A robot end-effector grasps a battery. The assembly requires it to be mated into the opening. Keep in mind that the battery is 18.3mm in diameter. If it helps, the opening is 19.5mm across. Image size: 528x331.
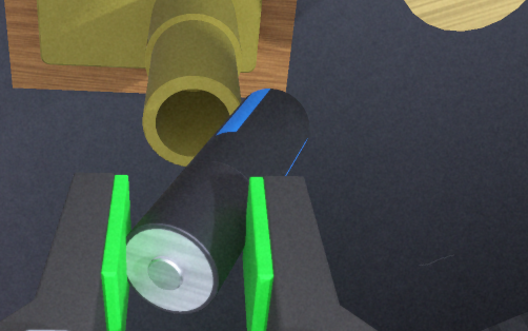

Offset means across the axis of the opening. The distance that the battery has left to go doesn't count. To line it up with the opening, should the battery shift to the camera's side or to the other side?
the other side
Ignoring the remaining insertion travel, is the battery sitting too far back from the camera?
No.
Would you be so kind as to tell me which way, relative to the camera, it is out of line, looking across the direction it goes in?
Toward the camera
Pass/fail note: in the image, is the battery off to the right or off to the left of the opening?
Off to the right
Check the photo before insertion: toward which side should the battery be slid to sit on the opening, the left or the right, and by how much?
The left, 19.9 mm
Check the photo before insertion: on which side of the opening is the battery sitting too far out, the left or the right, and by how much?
The right, 19.9 mm
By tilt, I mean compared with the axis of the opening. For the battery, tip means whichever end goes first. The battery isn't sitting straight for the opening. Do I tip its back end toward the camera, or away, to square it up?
Away
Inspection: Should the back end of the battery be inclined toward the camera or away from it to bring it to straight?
The back end should be inclined 5° away from the camera.
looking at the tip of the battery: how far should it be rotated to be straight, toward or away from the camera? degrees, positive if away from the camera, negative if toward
-5°
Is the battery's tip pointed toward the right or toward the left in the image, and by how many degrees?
Toward the right, 21°
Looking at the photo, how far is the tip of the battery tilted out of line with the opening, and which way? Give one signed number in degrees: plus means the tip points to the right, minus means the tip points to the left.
21°
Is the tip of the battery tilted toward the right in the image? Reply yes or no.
yes
